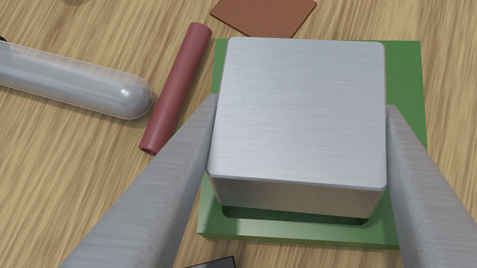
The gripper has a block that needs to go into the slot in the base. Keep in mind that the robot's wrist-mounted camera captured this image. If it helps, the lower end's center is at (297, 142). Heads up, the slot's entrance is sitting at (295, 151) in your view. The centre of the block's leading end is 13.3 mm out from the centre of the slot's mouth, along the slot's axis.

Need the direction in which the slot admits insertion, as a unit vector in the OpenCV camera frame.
[0.10, 0.33, 0.94]
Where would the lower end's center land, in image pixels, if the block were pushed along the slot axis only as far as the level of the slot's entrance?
(297, 152)
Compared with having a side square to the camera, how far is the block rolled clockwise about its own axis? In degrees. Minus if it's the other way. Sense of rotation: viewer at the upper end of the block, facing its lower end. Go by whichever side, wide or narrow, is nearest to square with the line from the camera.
2
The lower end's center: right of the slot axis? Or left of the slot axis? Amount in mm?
Right, 1 mm
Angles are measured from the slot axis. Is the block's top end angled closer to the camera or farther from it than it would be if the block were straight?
It's angled farther from the camera.
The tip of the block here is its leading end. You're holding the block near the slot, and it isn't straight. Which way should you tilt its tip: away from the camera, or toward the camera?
away
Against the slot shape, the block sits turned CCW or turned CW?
CW
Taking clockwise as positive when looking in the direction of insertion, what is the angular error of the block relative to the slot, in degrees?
2°
